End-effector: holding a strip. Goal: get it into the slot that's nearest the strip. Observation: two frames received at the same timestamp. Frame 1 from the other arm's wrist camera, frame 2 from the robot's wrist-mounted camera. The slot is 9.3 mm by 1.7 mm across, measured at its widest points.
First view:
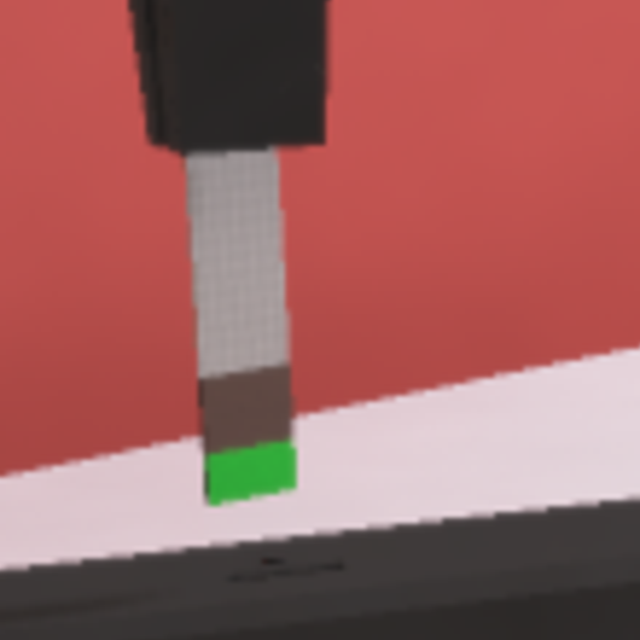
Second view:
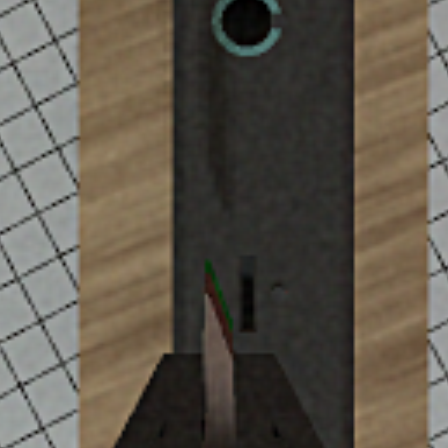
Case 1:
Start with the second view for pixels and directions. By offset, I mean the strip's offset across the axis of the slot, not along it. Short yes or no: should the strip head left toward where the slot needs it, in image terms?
No

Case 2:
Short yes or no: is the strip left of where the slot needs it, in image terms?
Yes

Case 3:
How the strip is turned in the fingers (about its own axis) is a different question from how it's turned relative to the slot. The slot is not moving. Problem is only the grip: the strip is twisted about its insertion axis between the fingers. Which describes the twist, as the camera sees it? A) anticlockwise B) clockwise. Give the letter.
A

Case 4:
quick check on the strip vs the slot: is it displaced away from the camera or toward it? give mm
toward the camera, 3.4 mm

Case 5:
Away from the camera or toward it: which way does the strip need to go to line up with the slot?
away

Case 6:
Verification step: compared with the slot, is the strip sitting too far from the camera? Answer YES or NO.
NO

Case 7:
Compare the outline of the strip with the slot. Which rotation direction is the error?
Counterclockwise
